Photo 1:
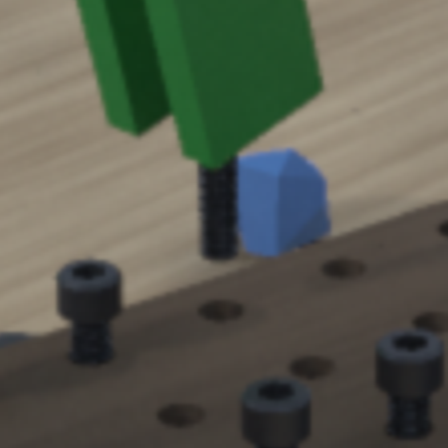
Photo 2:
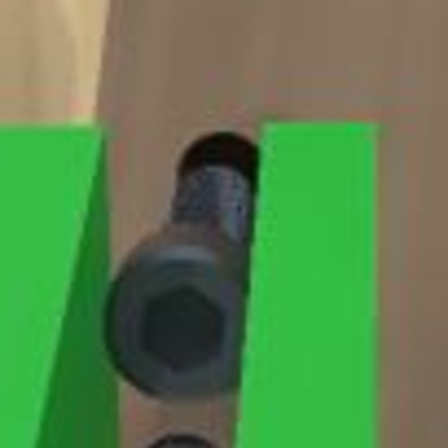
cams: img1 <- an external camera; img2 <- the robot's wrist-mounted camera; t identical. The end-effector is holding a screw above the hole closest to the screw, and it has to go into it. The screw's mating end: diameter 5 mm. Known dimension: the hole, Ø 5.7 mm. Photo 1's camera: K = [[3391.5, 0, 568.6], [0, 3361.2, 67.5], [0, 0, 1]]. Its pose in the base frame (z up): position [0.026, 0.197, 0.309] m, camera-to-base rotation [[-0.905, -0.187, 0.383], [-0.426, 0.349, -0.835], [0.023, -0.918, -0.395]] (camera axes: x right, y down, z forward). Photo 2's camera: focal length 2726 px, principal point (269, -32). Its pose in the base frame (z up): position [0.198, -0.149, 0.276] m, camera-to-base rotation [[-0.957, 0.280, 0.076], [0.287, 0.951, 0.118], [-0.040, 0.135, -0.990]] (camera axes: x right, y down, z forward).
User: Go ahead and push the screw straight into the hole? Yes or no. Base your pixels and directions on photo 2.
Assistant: Yes. It's lined up and straight, so guide it straight in.
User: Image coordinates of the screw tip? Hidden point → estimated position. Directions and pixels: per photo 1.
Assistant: (219, 253)
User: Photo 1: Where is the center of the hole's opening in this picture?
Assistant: (220, 310)
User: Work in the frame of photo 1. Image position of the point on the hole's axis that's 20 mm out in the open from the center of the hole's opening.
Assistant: (218, 162)
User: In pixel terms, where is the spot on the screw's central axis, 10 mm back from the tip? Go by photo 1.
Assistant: (218, 179)
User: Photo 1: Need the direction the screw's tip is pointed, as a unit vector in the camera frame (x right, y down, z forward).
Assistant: [-0.02, 0.92, 0.40]
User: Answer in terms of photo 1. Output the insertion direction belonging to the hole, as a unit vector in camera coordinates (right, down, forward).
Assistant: [-0.02, 0.92, 0.40]
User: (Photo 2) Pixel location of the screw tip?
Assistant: (215, 208)
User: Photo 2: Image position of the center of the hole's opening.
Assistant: (223, 178)
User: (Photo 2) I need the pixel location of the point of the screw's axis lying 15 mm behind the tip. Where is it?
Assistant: (197, 274)
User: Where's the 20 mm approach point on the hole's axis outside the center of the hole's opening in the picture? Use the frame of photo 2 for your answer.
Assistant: (201, 260)
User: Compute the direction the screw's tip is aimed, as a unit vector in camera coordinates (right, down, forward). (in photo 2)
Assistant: [0.04, -0.14, 0.99]
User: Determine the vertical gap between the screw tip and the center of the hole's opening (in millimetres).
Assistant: 7.8
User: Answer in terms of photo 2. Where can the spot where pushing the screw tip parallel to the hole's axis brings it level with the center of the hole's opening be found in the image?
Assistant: (223, 178)
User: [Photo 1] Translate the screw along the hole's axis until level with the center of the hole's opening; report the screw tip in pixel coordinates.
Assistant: (221, 310)
